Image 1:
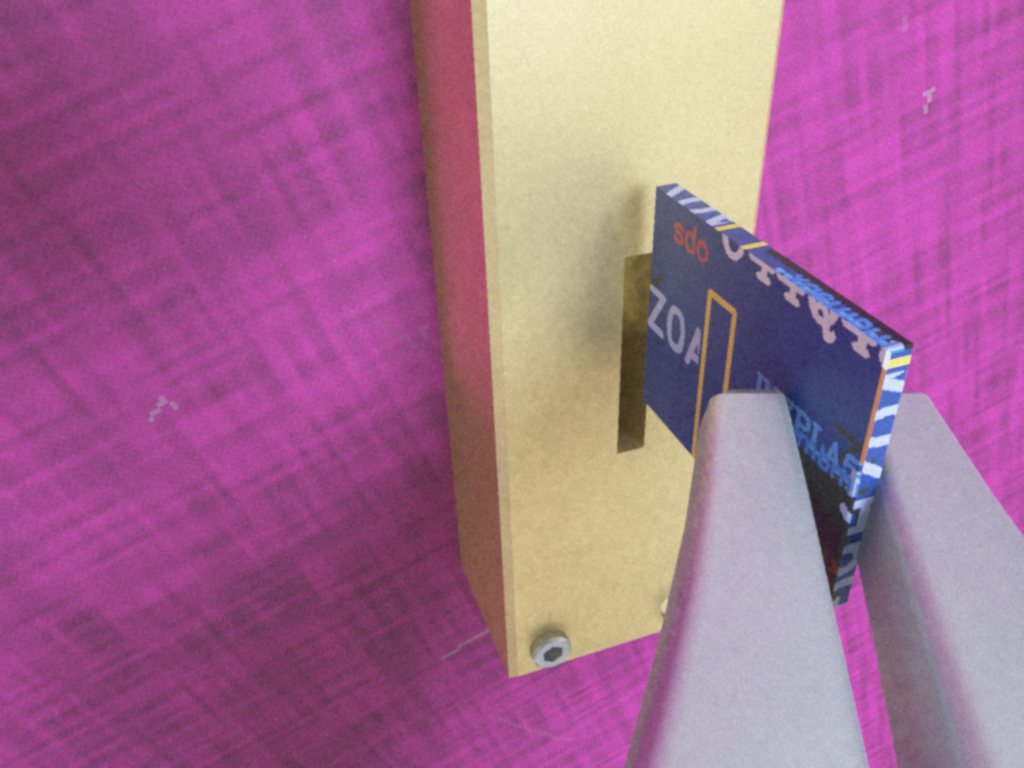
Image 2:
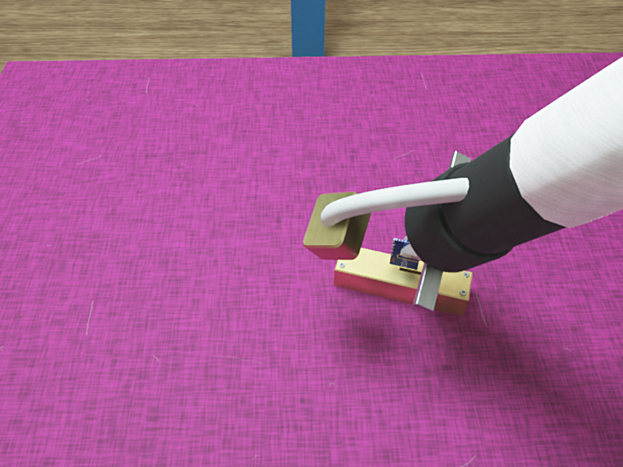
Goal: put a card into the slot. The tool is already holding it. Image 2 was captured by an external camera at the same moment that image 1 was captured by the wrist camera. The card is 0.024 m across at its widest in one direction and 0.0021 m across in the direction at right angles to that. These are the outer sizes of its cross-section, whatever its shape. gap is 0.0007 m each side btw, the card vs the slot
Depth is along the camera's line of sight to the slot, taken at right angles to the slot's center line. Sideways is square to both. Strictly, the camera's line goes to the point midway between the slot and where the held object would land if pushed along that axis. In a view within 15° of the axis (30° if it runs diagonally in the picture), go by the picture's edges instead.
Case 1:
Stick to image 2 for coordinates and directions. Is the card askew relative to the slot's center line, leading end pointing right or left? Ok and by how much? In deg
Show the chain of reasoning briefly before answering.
Leading end at [403, 266]
30 mm back along its center line: [407, 243]
If it were straight, that would be at [407, 243]
The difference has a component of 0.0 px left
At about 1.25 px/mm, that's 0.0 / 1.25 = 0.0 mm
Its rear end leans asin(0.0 / 30) = 0° that way
Answer: 0 degrees

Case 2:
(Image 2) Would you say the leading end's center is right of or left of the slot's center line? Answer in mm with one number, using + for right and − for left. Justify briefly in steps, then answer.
Leading end at [403, 266], slot at [414, 271]
Gap along the axis ≈ 4.3 mm
Pushed straight in, it lands at [402, 269]
Its miss has a component of 11.6 px left
Scale that way ≈ 1.19 px/mm
Offset = 11.6 / 1.19 = 9.7 mm
Answer: -9.7

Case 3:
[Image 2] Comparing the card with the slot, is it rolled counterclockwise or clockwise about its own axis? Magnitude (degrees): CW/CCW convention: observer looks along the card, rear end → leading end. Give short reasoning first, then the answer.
Across its leading end, its midline runs from [389, 263] to [417, 269]
Matched to the slot, that would run from [389, 263] to [417, 269]
So it's rolled about 0°
Answer: 0 degrees
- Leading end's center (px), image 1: [657, 298]
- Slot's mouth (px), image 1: [635, 359]
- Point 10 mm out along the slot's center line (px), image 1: [679, 407]
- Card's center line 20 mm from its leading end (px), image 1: [770, 403]
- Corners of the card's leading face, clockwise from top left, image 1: [654, 185], [675, 182], [659, 394], [642, 398]
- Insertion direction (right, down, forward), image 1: [-0.33, -0.51, 0.79]
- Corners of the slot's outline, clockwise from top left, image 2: [399, 267], [429, 273], [428, 276], [398, 270]
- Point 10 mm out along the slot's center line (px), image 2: [415, 264]
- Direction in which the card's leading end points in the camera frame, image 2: [0.00, 0.65, 0.76]
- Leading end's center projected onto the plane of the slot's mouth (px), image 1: [638, 280]

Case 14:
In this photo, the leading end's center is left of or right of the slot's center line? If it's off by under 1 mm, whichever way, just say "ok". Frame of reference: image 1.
Right

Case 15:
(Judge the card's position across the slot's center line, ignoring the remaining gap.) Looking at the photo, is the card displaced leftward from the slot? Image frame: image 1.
No
